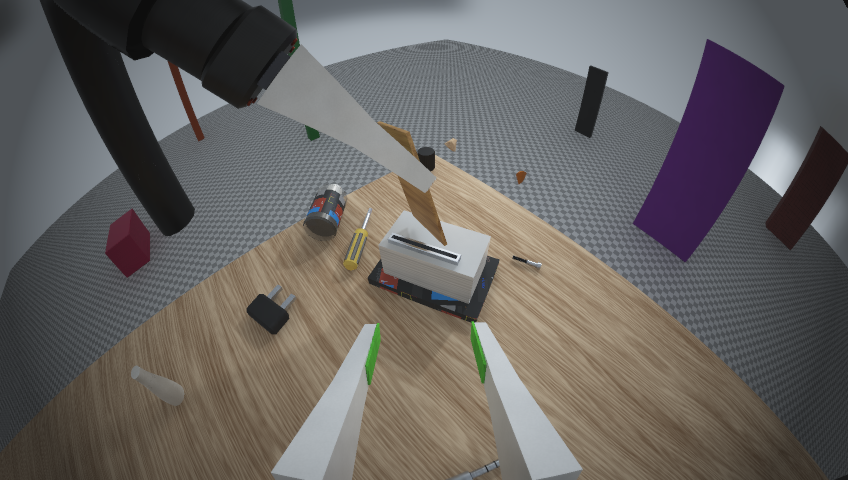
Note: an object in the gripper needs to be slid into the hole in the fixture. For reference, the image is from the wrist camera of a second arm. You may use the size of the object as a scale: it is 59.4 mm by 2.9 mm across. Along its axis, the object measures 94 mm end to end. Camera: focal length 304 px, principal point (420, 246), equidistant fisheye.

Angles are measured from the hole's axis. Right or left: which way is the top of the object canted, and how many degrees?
Left, 15.2 degrees
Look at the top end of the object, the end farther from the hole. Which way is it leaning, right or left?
Left
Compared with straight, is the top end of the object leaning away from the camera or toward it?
Away
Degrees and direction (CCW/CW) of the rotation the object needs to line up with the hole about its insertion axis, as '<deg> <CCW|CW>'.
37.0 CCW
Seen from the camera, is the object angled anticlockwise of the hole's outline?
No
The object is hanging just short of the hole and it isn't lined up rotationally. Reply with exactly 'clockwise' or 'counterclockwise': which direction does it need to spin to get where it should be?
counterclockwise
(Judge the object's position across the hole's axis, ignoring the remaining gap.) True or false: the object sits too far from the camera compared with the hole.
True
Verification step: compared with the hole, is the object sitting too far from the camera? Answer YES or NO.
YES
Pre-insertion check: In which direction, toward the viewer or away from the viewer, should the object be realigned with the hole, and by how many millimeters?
Toward the viewer, 10.5 mm
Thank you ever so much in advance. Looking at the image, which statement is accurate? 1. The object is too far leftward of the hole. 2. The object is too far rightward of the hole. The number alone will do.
2
